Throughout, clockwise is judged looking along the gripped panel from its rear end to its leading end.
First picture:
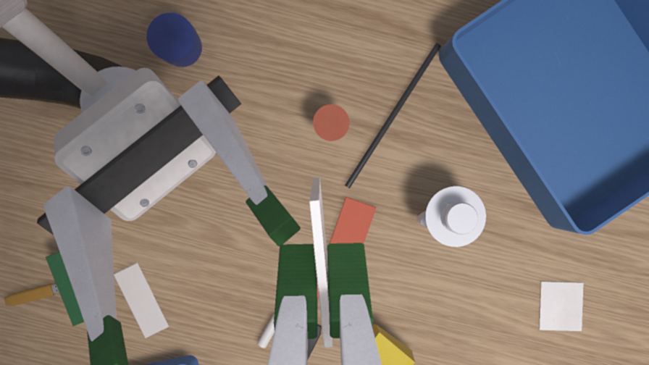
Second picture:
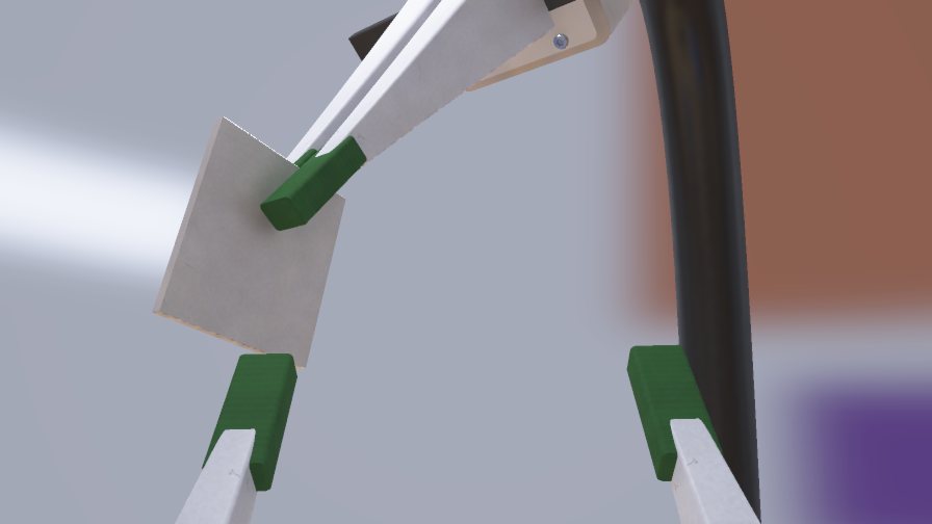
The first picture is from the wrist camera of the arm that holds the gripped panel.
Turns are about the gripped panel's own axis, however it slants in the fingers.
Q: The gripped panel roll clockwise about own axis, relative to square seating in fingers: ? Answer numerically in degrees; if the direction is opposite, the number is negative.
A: -4

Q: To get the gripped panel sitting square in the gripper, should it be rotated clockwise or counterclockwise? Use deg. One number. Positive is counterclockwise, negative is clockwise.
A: -4
